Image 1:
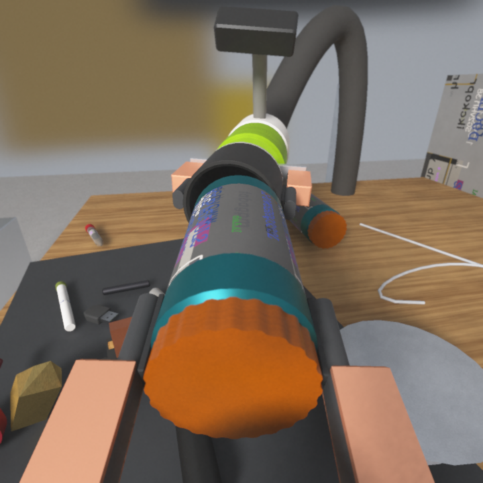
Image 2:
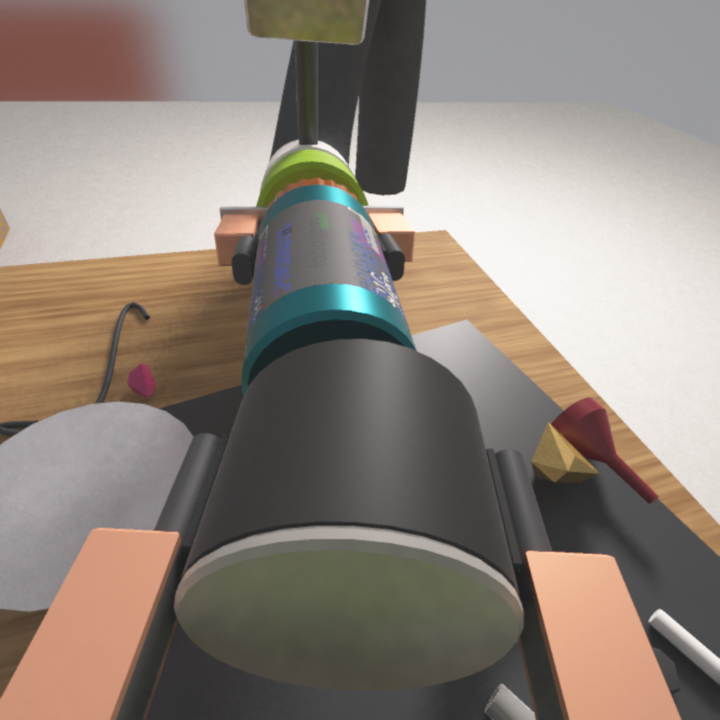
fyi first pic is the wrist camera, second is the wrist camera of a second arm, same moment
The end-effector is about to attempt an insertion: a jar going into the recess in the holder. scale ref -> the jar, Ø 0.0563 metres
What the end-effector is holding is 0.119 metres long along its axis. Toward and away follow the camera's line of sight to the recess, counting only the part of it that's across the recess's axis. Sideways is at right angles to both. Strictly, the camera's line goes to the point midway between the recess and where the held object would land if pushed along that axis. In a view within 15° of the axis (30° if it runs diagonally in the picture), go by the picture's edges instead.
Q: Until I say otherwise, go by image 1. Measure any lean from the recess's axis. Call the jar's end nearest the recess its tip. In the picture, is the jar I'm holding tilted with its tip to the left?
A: Yes

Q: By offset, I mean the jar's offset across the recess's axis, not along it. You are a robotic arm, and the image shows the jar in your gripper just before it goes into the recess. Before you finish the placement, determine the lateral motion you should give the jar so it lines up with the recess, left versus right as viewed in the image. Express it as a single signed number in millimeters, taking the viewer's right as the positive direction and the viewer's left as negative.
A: -6.9 mm

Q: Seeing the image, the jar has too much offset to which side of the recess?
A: The right

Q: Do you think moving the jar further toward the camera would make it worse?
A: Yes

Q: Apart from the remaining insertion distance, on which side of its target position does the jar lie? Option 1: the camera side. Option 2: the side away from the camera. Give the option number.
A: 1
